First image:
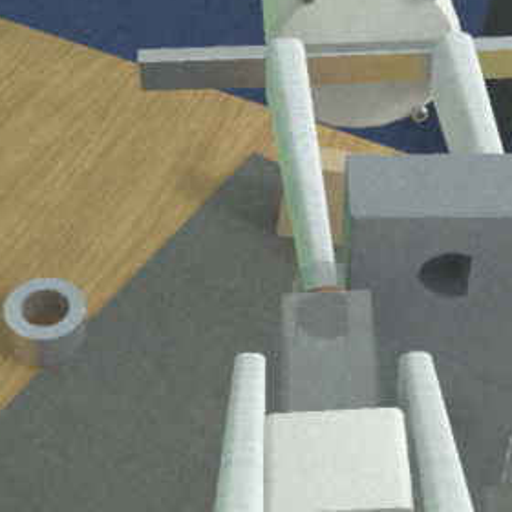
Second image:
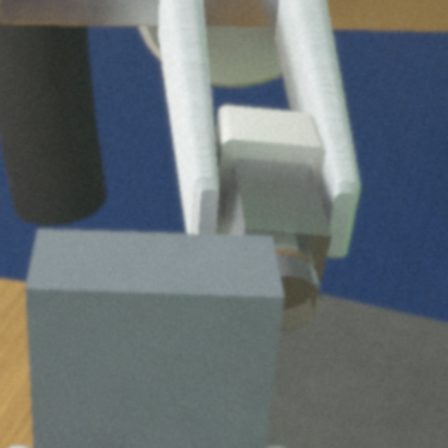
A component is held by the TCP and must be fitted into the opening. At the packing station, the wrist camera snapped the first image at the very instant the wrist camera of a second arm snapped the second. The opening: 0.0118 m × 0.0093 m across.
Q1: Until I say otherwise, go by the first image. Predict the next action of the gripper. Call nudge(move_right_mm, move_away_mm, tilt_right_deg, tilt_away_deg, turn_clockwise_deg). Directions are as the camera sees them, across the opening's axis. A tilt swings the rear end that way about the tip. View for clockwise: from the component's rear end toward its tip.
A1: nudge(21.8, 3.7, 0, 0, 4)
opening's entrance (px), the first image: (450, 276)
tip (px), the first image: (326, 283)
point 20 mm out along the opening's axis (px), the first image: (468, 370)
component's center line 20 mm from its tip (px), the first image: (331, 378)
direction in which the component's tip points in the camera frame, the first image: [-0.01, -0.57, 0.82]
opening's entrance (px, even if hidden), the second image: (150, 307)
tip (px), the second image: (286, 303)
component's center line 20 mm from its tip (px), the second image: (273, 236)
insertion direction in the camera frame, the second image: [-0.06, 0.51, -0.86]
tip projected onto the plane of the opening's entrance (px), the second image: (288, 310)
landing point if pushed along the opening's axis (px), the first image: (325, 275)
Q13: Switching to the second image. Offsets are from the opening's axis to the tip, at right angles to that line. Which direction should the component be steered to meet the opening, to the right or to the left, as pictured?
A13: It should be steered to the left.
